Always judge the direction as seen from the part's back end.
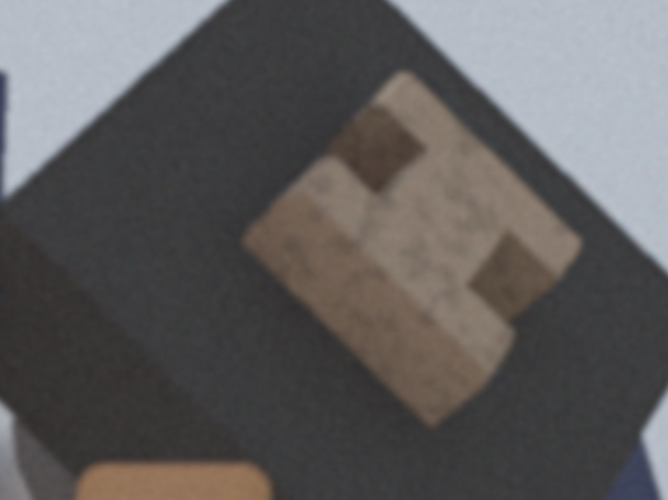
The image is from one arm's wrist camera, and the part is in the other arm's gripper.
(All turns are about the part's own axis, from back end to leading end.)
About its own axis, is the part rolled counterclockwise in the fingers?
yes
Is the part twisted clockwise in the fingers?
no
